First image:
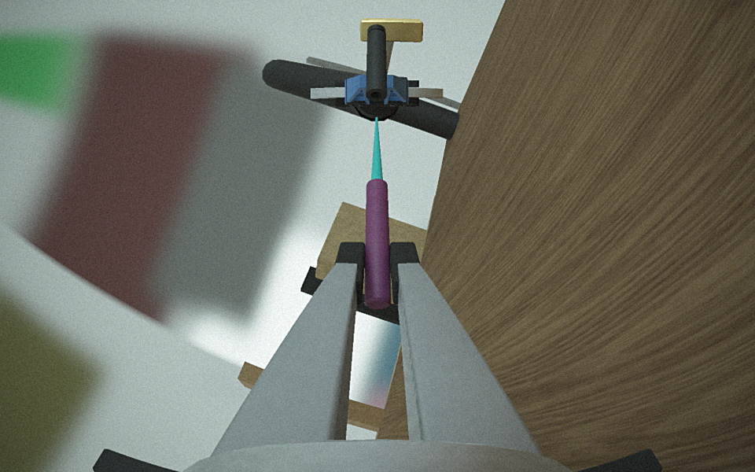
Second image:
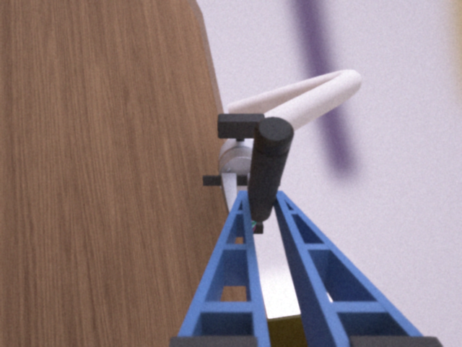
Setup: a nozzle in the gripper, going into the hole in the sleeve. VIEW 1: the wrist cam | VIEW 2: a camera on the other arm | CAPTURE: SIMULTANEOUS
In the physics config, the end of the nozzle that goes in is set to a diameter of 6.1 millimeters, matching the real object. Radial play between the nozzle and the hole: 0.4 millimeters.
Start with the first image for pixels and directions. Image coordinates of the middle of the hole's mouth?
(376, 95)
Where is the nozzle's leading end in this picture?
(376, 117)
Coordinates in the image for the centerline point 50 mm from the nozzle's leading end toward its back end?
(376, 178)
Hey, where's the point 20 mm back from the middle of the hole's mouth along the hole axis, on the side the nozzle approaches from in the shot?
(376, 121)
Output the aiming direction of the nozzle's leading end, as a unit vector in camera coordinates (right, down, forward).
[-0.01, -0.82, 0.57]
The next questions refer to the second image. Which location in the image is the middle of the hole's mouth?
(258, 210)
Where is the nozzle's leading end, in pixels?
(255, 222)
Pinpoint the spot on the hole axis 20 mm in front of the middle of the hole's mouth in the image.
(255, 225)
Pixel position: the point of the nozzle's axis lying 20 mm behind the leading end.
(252, 223)
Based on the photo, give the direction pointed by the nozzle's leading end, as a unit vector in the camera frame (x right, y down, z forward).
[0.01, -0.23, -0.97]
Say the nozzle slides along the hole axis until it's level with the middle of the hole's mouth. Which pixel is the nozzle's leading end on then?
(258, 208)
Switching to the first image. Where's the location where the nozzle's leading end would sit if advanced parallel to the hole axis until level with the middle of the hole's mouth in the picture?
(376, 94)
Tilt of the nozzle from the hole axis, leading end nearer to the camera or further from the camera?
Further
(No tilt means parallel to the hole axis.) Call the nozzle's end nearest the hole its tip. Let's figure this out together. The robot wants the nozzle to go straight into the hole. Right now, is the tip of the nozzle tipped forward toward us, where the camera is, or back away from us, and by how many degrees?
Back away from us, 19.4 degrees.
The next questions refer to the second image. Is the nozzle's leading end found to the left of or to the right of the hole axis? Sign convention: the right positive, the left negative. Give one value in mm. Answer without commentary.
-0.4
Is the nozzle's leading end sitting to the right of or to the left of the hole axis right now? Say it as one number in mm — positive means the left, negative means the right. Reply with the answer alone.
0.4
